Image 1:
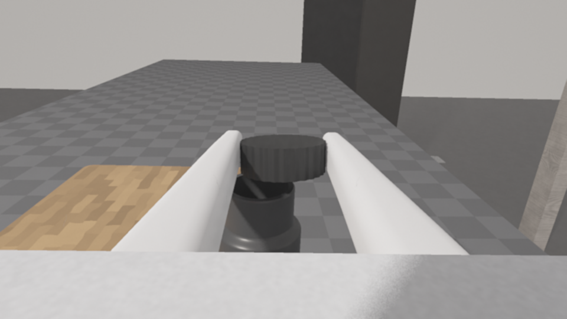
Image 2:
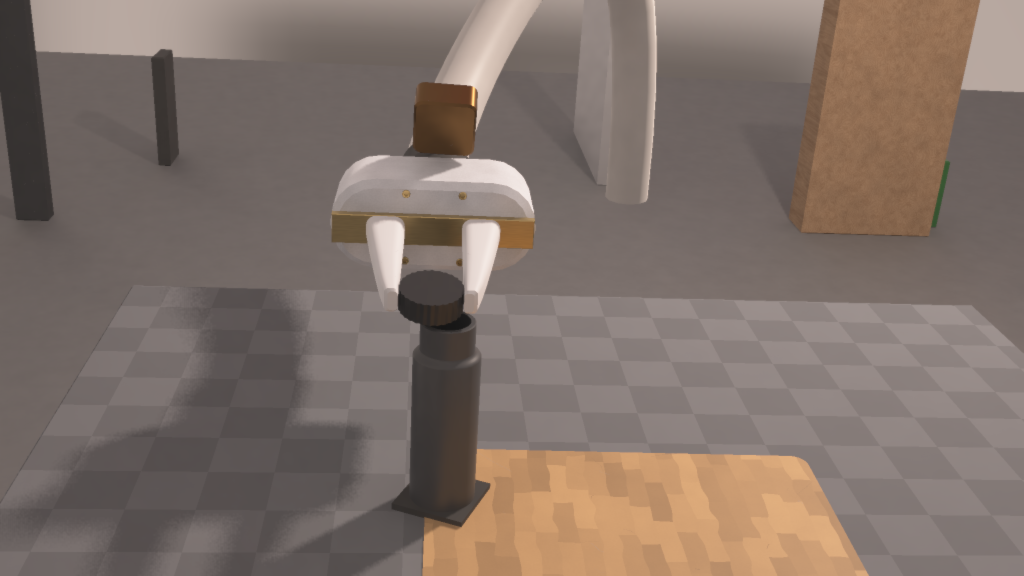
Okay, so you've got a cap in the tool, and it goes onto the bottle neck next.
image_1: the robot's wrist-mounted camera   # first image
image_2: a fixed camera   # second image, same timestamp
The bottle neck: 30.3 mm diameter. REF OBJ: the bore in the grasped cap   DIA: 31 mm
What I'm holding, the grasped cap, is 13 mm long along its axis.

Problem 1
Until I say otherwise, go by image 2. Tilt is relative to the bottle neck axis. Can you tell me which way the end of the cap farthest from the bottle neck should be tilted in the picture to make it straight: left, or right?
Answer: Left
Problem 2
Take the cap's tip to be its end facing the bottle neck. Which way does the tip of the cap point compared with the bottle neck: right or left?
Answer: Left
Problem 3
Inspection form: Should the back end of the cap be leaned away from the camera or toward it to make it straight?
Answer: The back end should be leaned 9° away from the camera.
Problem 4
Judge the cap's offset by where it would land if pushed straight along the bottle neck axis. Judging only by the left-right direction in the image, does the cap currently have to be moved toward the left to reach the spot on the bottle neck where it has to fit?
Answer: No
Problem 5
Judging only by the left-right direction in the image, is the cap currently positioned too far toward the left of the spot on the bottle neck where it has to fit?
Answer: Yes
